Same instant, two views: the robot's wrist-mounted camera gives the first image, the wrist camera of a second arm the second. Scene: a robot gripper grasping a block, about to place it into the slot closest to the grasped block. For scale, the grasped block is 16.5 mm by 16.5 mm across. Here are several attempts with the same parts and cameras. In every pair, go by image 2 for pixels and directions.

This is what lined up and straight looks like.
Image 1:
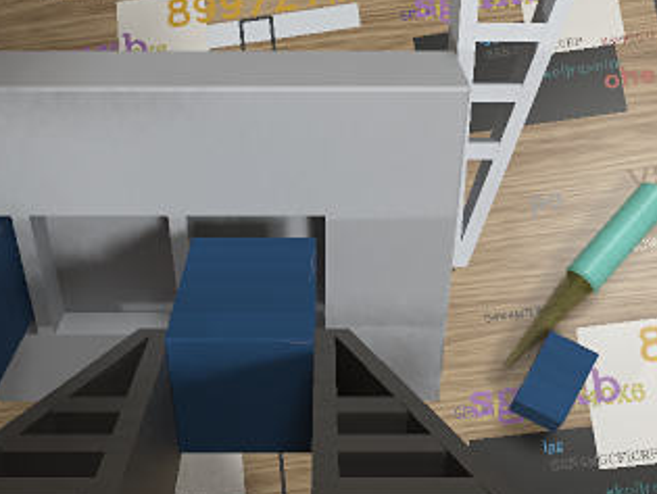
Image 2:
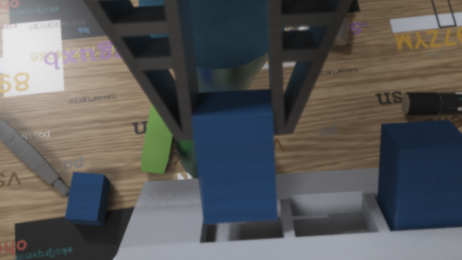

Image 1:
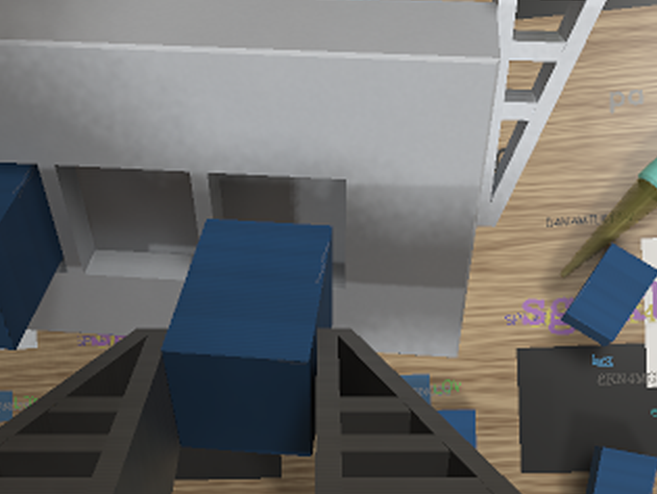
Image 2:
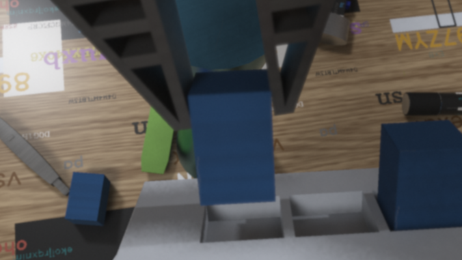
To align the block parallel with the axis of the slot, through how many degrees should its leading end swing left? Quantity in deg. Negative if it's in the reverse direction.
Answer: 0

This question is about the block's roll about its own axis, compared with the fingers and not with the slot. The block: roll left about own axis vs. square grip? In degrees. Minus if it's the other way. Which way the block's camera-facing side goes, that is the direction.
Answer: -1
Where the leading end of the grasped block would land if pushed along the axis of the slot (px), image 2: (241,217)
